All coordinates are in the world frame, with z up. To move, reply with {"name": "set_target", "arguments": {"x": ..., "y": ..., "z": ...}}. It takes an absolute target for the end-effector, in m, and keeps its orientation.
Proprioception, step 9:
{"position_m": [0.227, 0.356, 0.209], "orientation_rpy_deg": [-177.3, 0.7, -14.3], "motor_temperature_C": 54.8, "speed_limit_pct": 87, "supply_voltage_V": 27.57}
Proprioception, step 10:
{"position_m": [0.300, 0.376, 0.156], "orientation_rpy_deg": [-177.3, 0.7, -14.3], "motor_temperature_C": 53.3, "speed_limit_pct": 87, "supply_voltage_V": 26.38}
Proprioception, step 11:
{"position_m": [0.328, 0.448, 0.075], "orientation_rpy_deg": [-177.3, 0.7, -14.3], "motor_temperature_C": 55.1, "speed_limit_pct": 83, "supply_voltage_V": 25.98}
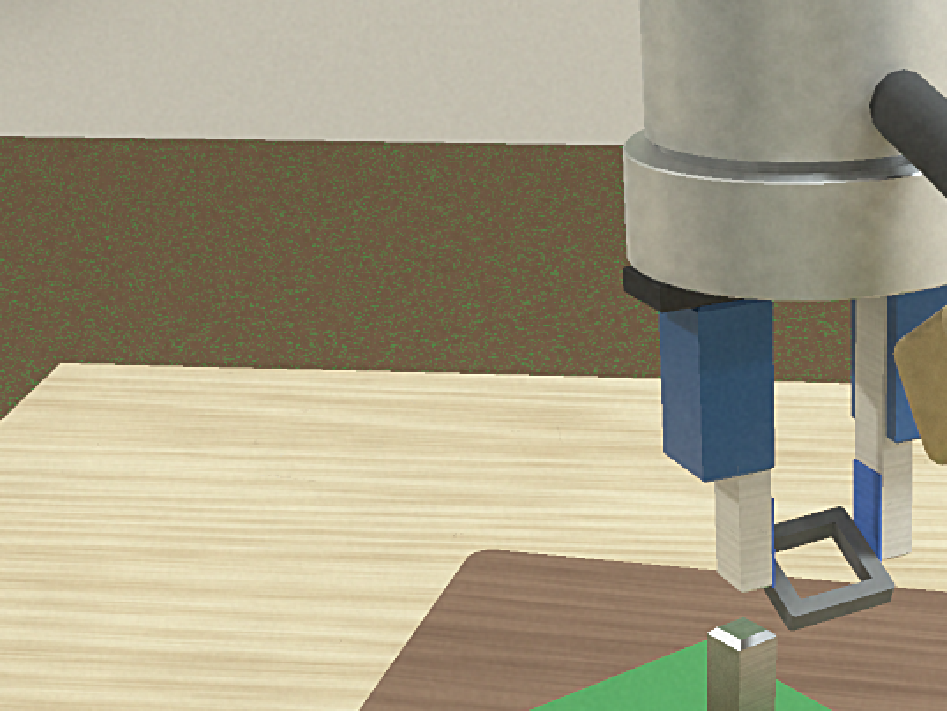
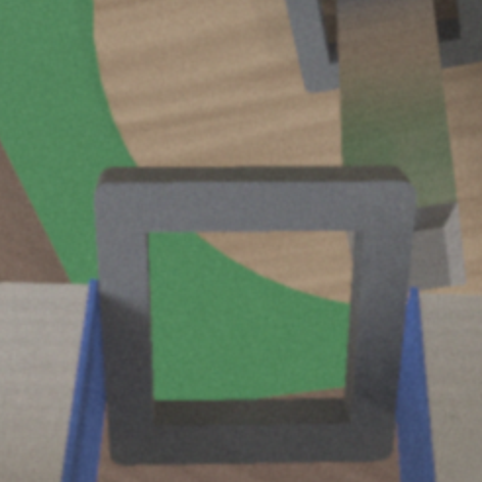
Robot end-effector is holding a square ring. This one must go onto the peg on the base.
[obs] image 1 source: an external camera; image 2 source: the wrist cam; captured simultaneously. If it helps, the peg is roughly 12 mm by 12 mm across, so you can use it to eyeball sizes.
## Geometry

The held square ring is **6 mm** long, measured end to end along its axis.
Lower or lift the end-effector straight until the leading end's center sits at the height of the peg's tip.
{"name": "set_target", "arguments": {"x": 0.328, "y": 0.448, "z": 0.062}}
